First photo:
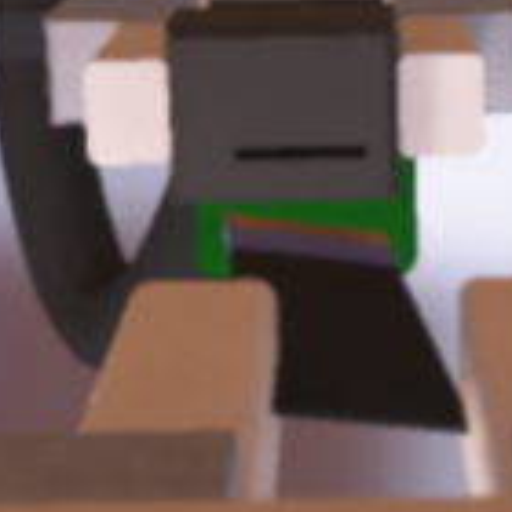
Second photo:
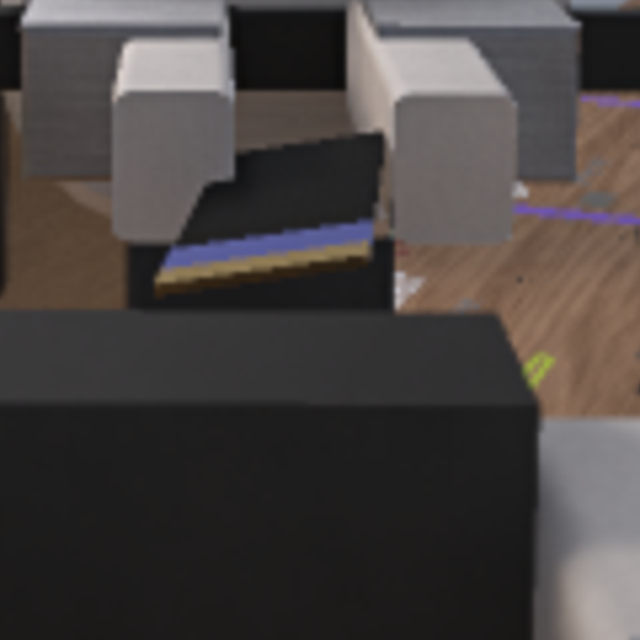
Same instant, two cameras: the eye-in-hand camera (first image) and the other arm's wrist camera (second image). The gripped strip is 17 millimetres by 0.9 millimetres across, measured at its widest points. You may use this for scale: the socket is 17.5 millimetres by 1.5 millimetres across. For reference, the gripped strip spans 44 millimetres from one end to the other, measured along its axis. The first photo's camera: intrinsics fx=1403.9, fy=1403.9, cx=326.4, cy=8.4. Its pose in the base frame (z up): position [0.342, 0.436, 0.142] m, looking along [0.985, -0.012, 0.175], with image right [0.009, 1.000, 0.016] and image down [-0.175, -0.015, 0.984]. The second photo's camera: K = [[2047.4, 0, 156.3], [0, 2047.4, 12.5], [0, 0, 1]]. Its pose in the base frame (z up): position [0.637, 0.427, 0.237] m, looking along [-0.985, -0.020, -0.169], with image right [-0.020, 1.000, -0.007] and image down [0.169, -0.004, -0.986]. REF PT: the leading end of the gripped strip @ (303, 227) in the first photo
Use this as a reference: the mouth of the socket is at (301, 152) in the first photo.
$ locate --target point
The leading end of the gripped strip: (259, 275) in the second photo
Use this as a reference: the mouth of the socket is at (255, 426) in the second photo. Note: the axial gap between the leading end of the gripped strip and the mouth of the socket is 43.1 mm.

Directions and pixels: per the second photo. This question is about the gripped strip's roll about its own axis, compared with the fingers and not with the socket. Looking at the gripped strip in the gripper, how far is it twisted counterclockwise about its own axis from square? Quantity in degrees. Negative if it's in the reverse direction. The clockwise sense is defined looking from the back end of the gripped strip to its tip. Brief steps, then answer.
Across its tip, its midline runs from (154, 290) to (367, 260)
Square in the fingers, that would run from (152, 270) to (368, 280)
So it's rolled about 11° clockwise
=> -11

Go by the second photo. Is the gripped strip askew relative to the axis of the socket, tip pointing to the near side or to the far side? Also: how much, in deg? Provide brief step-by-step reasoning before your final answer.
Tip at (259, 275)
30 mm back along its center line: (291, 181)
If it were straight, that would be at (250, 179)
The difference has a component of 4.1 px to the far side
At about 10.48 px/mm, that's 4.1 / 10.48 = 0.4 mm
Its back end leans asin(0.4 / 30) = 1° that way, so its tip points to the near side
=> 1 deg to the near side

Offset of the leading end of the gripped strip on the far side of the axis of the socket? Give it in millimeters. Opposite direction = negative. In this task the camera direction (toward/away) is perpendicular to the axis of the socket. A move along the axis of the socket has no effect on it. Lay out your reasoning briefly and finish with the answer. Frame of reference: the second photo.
Tip at (259, 275), socket at (255, 426)
Gap along the axis ≈ 43.1 mm
Pushed straight in, it lands at (282, 496)
Its miss has a component of 71.6 px to the far side
Scale that way ≈ 16.52 px/mm
Offset = 71.6 / 16.52 = 4.3 mm
=> 4.3

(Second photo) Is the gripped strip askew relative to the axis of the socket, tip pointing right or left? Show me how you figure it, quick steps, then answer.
Tip at (259, 275)
30 mm back along its center line: (291, 181)
If it were straight, that would be at (250, 179)
The difference has a component of 40.7 px right
At about 10.8 px/mm, that's 40.7 / 10.8 = 3.8 mm
Its back end leans asin(3.8 / 30) = 7° that way, so its tip points left
=> left

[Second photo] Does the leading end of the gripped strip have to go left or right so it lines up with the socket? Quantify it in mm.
1.2 mm left

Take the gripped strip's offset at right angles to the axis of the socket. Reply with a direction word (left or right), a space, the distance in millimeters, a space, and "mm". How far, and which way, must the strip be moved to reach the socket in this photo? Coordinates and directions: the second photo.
left 1.2 mm

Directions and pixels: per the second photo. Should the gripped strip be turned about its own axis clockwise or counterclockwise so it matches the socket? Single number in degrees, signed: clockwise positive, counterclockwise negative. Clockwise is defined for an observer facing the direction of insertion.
-11
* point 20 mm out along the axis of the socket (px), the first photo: (296, 198)
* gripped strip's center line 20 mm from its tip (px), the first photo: (326, 297)
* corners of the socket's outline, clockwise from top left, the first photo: (236, 148), (365, 145), (365, 156), (236, 159)
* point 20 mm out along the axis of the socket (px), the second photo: (247, 316)
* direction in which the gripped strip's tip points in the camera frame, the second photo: [-0.15, 0.17, -0.98]
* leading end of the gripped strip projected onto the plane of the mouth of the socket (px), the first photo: (312, 122)

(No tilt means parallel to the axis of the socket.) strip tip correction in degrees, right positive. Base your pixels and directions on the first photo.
7

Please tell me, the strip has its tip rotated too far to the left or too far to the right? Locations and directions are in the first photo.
Too far to the left.
